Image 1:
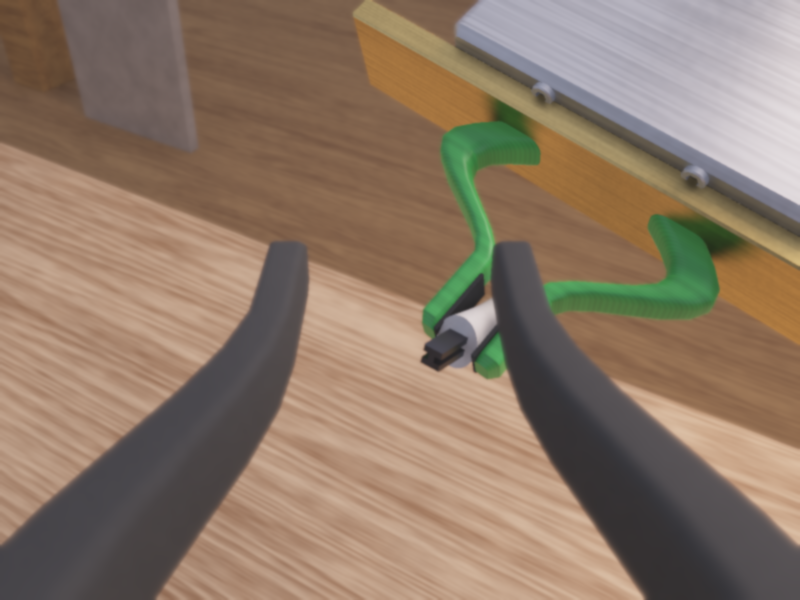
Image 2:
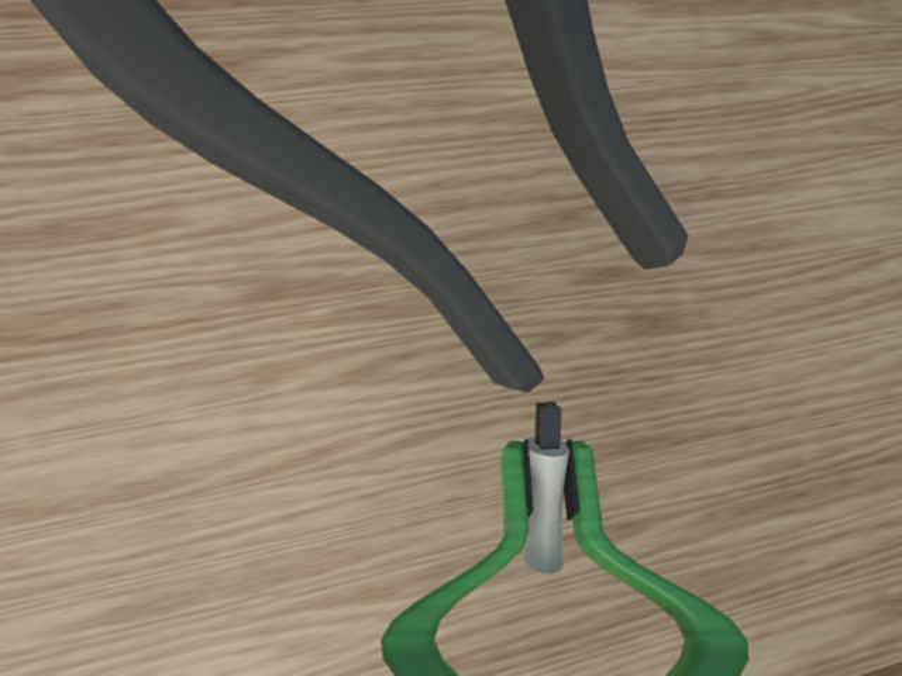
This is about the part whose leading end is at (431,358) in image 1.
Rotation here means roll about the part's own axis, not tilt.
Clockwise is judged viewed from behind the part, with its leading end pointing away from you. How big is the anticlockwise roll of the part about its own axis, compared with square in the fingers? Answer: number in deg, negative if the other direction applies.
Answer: -10
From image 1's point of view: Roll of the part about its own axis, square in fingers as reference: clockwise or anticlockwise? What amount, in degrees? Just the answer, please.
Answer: Anticlockwise, 10°
